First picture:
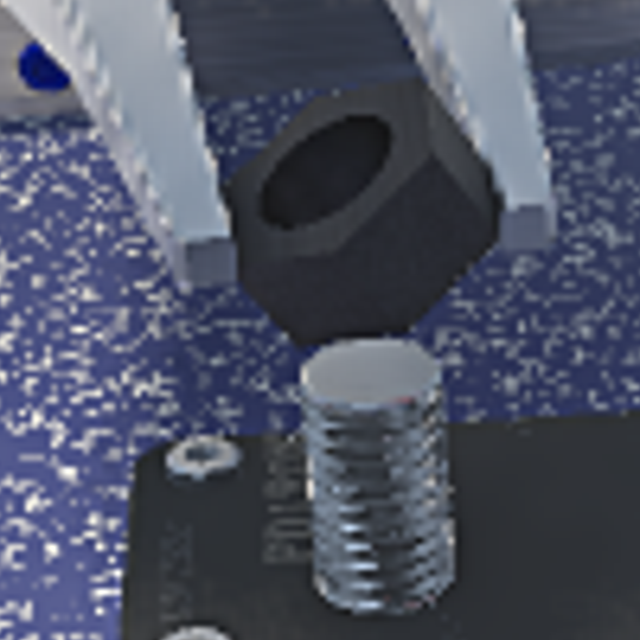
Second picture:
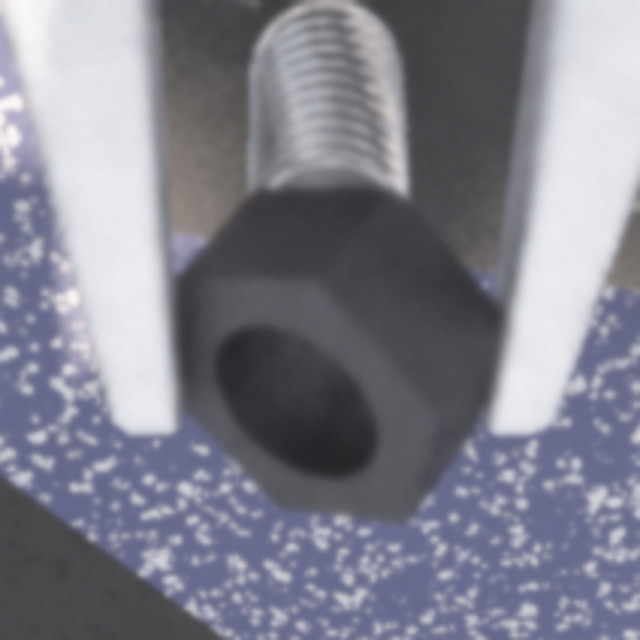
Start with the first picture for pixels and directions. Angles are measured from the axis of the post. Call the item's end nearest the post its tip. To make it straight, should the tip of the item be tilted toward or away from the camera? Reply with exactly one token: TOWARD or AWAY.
TOWARD

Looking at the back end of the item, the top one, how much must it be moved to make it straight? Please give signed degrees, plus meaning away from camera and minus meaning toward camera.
+9°

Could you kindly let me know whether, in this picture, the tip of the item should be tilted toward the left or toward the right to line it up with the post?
The tip should be tilted toward the left.

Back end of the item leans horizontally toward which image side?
Left

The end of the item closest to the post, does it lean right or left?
It leans right.

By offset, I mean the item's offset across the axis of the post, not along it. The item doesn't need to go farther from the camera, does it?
No, it doesn't.

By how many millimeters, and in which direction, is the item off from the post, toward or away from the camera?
1 mm away from the camera

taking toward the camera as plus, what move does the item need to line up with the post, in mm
+1 mm

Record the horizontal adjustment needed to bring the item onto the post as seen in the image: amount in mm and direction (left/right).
2 mm left

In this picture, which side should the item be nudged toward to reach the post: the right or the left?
It should be nudged toward the left.

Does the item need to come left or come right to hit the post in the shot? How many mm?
Left, 2 mm
